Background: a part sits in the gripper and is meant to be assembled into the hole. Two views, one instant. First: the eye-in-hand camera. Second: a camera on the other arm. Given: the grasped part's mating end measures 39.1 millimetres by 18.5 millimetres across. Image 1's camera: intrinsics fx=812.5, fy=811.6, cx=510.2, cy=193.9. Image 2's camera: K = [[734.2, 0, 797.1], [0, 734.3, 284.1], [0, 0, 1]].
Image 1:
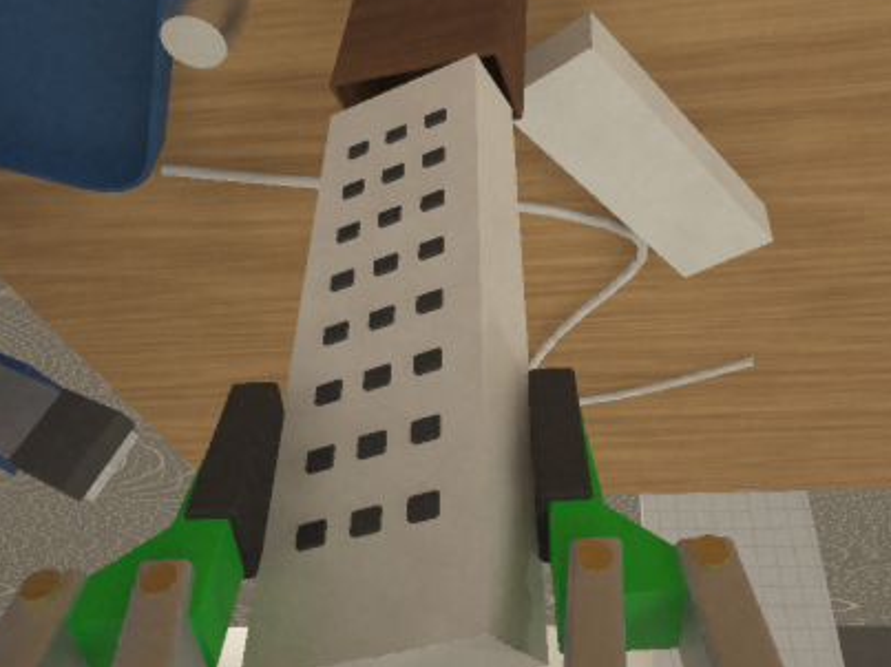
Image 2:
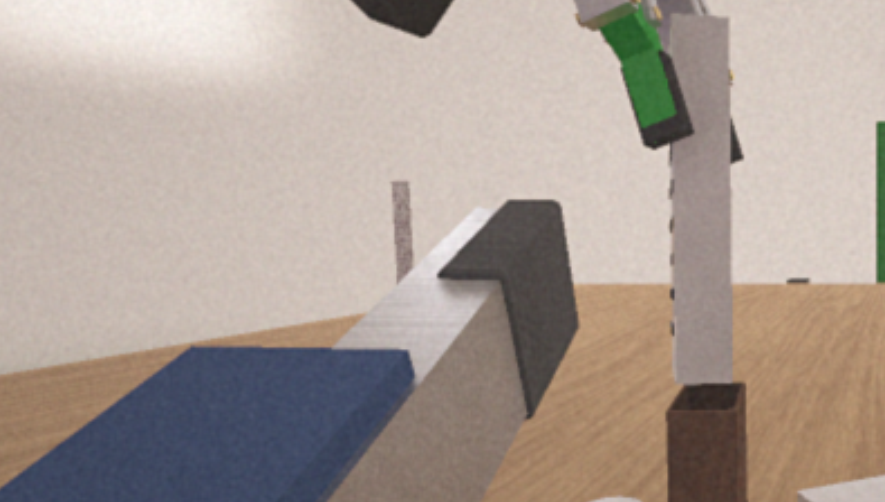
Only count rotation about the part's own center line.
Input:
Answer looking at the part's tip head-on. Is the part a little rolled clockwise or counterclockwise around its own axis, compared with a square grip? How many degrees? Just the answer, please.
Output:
Clockwise, 25°
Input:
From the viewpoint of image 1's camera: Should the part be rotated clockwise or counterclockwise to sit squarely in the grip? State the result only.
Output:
Clockwise
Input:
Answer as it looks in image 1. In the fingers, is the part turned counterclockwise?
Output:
Yes
